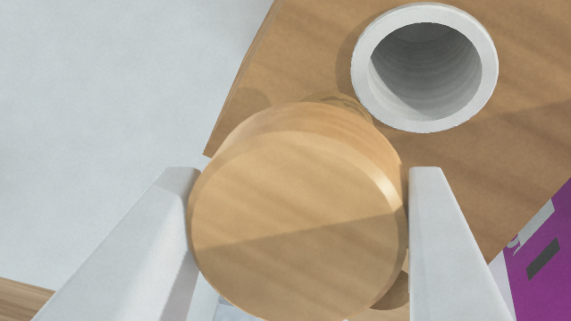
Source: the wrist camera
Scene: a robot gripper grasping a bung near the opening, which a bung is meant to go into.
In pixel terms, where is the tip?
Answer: [329, 133]

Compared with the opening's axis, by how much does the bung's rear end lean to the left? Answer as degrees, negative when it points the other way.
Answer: 2

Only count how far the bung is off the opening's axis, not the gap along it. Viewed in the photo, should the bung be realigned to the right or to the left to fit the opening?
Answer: Right

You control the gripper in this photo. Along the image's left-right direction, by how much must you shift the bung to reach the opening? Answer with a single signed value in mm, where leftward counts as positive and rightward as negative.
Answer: -13.7 mm

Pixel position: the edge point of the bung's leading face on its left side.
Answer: [285, 131]

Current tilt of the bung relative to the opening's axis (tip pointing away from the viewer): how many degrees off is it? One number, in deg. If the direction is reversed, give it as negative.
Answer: 13

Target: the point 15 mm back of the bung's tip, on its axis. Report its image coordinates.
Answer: [314, 181]

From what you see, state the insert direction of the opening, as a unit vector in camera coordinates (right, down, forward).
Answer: [0.00, -0.51, 0.86]

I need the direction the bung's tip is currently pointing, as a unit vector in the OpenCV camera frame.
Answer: [0.03, -0.31, 0.95]

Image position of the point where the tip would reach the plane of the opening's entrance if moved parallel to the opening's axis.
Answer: [333, 108]

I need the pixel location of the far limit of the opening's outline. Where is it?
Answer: [420, 121]

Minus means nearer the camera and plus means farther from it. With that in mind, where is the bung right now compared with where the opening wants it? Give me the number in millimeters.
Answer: +6.9 mm

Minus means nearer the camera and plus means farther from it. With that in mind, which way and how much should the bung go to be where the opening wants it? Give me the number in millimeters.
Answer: -6.9 mm

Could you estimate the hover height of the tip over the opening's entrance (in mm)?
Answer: 6.7

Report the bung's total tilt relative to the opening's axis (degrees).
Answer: 13
